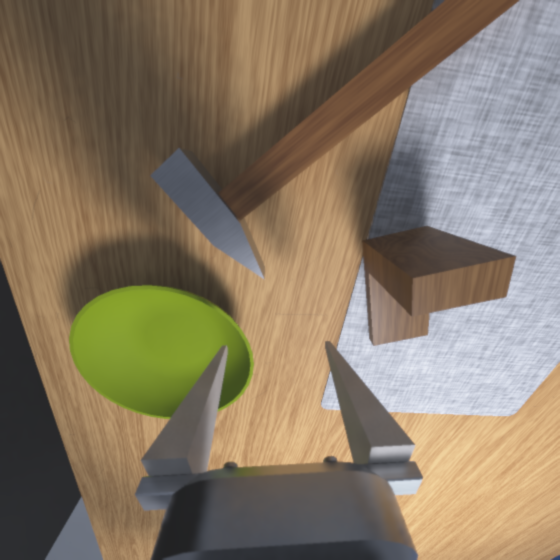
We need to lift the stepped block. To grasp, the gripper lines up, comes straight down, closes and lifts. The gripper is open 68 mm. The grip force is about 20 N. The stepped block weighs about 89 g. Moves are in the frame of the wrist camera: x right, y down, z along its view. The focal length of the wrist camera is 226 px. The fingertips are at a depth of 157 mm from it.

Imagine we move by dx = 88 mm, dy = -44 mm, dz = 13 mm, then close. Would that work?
No.

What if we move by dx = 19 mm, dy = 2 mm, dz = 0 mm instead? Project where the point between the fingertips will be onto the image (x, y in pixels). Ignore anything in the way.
[303, 348]

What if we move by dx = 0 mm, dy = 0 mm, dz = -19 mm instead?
[275, 354]
